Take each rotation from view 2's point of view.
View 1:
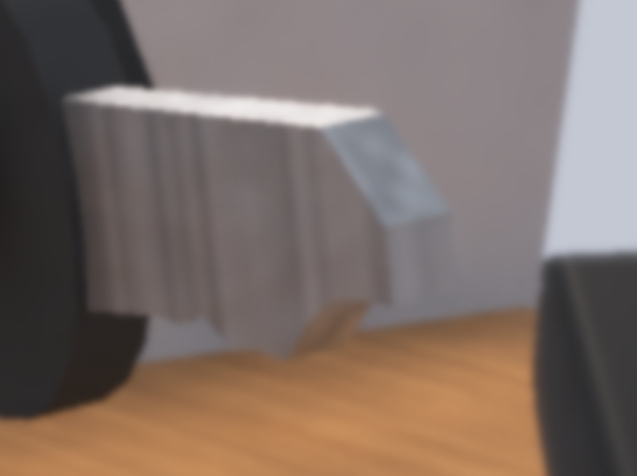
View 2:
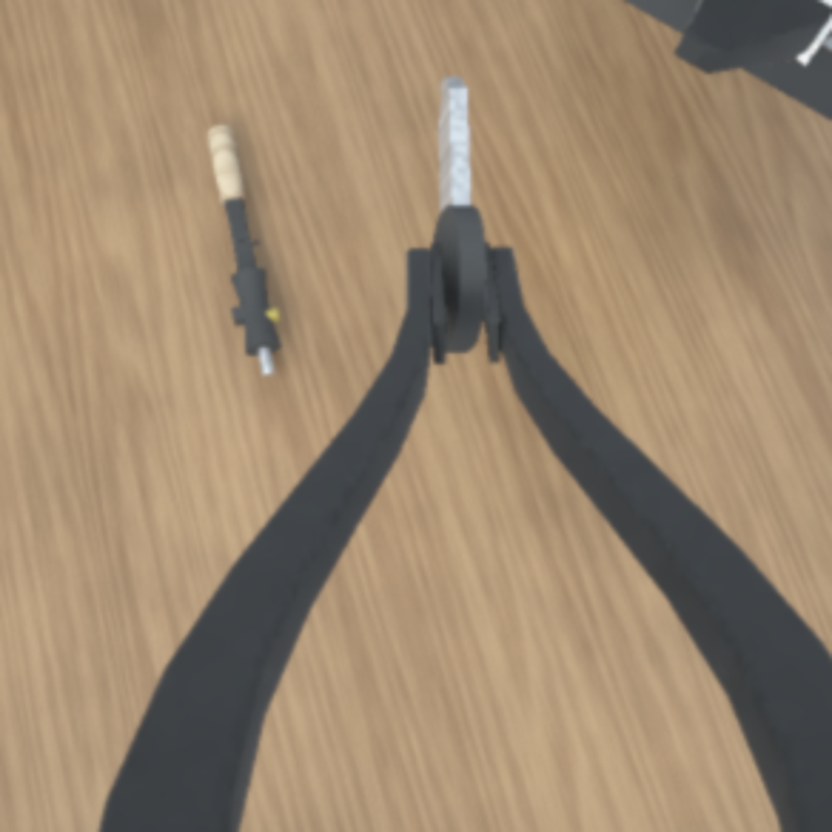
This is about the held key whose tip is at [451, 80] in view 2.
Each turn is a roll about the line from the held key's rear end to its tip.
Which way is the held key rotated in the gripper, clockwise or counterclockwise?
Clockwise
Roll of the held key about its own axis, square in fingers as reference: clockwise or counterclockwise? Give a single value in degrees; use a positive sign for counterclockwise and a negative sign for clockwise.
-11
